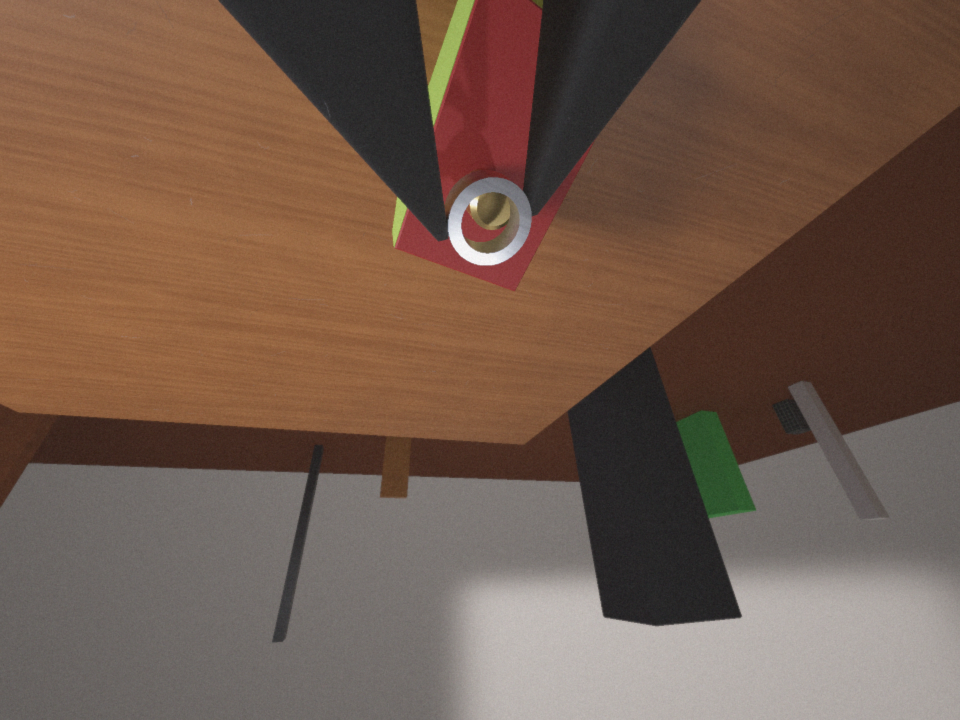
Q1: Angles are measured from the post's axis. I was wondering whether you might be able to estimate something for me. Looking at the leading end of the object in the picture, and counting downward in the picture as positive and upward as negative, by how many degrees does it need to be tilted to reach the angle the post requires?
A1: +2.9°

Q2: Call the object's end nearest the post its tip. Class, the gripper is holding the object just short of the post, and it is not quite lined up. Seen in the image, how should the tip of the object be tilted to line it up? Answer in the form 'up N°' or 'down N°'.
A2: down 2.9°

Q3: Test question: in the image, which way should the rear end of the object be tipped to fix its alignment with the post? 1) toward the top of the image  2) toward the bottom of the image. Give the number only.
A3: 1

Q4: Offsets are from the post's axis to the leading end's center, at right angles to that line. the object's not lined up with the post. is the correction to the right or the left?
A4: to the right

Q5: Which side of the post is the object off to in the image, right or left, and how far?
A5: Left, 7.0 mm

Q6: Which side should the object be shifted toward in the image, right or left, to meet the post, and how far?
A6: Right, 7.0 mm
